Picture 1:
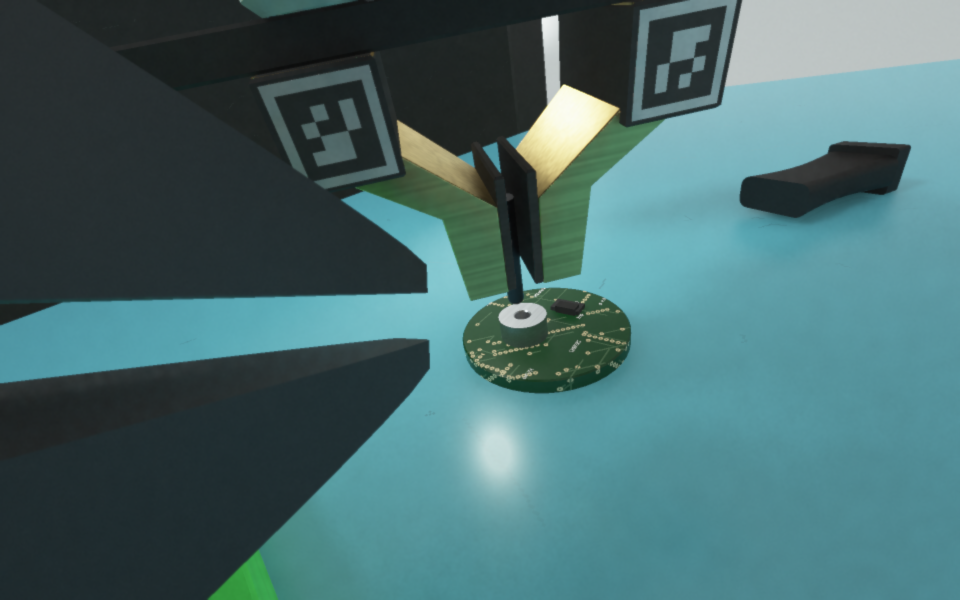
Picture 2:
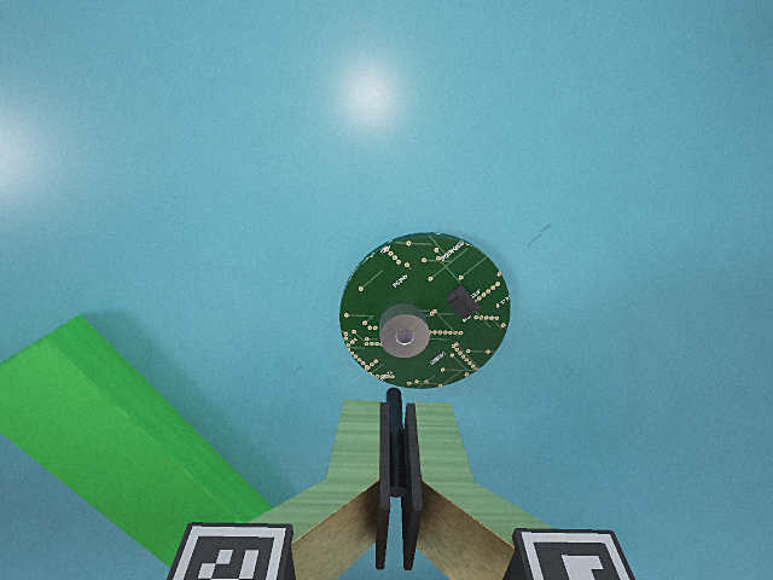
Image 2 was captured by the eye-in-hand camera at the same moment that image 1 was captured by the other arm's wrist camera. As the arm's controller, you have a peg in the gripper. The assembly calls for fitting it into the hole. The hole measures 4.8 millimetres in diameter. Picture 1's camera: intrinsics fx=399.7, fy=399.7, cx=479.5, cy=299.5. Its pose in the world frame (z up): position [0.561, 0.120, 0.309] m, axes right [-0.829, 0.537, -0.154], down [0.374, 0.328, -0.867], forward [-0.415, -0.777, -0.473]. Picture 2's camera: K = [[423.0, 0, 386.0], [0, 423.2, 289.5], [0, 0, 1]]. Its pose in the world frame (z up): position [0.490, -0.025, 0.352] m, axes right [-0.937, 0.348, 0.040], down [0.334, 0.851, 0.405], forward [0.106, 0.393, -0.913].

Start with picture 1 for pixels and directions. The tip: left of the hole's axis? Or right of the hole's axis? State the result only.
left
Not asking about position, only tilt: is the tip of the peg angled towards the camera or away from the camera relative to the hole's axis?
away
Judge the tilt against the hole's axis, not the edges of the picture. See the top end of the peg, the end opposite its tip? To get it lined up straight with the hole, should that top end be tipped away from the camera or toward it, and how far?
Away from the camera, 9 degrees.
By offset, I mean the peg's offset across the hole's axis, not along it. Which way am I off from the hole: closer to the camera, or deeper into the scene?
Closer to the camera.
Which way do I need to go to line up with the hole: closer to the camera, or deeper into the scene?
Deeper into the scene.
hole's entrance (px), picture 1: (522, 314)
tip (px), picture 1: (516, 302)
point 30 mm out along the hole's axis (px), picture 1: (510, 217)
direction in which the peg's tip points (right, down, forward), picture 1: [0.15, 0.78, 0.61]
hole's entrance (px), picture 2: (404, 336)
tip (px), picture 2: (393, 389)
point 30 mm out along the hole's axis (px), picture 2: (415, 405)
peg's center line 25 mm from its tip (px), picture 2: (396, 472)
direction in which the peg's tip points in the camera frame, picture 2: [-0.01, -0.54, 0.84]
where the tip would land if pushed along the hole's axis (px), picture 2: (391, 367)
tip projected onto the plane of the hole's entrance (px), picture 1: (520, 335)
